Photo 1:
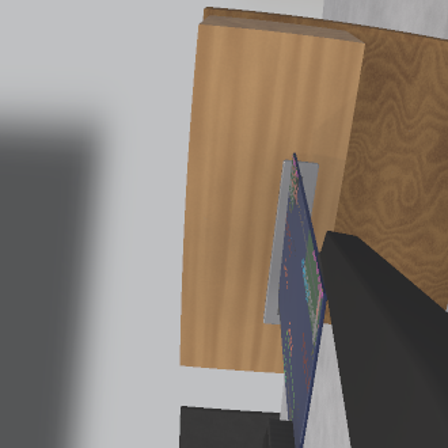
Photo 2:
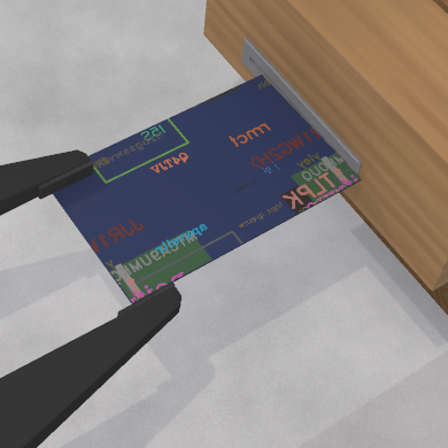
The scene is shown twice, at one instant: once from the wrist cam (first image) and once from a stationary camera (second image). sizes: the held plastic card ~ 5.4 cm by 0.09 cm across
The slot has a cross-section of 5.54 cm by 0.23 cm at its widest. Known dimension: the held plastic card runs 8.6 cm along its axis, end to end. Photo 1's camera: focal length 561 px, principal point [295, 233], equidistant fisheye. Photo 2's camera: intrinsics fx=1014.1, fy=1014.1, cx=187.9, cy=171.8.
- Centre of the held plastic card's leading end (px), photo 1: [286, 227]
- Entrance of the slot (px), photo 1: [289, 249]
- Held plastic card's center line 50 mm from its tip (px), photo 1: [296, 308]
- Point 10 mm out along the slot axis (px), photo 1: [290, 263]
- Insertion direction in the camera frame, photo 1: [-0.07, -0.44, 0.90]
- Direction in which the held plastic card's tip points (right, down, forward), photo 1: [-0.07, -0.43, 0.90]
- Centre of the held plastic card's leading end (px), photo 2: [309, 125]
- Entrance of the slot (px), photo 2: [296, 109]
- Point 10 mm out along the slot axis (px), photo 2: [272, 121]
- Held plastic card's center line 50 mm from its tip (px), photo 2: [184, 188]
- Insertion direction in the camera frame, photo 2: [0.84, -0.41, 0.37]
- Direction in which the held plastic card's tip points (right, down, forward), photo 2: [0.83, -0.41, 0.37]
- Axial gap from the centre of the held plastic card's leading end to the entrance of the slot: 0.2 cm
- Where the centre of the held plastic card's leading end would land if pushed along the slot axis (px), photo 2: [313, 123]
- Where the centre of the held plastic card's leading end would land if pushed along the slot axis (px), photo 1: [286, 225]
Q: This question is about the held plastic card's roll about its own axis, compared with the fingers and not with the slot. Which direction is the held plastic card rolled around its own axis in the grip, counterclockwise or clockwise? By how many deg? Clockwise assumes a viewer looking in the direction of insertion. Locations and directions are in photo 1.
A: Counterclockwise, 7.9 degrees
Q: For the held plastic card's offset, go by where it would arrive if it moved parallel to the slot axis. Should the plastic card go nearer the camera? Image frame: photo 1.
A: No
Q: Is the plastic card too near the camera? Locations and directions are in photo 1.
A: Yes
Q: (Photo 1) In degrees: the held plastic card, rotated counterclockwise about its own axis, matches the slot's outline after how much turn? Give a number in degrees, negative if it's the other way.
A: -1.5
